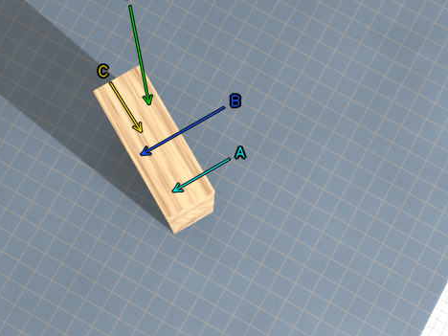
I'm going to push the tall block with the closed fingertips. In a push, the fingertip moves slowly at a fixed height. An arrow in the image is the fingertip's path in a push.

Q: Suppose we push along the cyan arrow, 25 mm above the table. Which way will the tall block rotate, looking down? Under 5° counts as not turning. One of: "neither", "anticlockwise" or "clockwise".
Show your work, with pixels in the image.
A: The push goes from (229, 159) to (173, 191).
In the image, it goes mostly left.
The center of mass is at (159, 157). Projected to the push's height, it's at (161, 164).
The push's line passes below the center of mass.
Pushing left, below the center of mass, turns it clockwise.
Answer: clockwise
